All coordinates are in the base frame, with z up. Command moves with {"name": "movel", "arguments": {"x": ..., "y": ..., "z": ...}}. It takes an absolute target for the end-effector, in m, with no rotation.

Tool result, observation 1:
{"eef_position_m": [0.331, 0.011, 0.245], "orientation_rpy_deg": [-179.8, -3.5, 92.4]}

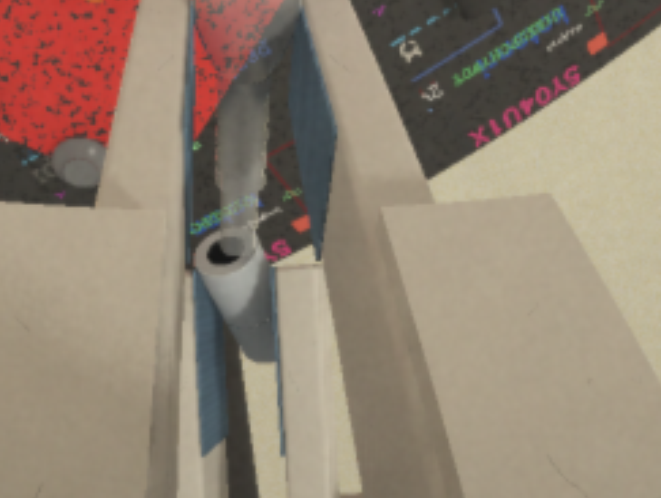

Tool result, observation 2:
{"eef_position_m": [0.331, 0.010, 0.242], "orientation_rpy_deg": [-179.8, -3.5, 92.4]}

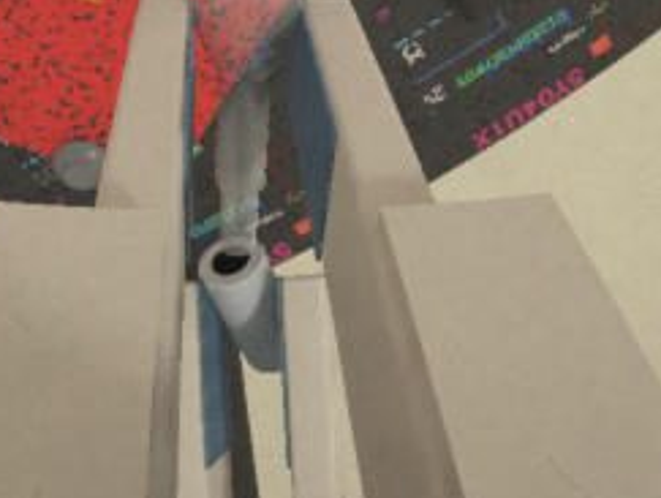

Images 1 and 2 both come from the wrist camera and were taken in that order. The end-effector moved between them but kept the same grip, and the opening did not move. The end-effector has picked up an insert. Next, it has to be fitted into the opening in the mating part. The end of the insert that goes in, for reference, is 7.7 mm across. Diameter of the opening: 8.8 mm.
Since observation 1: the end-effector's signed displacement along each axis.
[0.000, -0.001, -0.003]
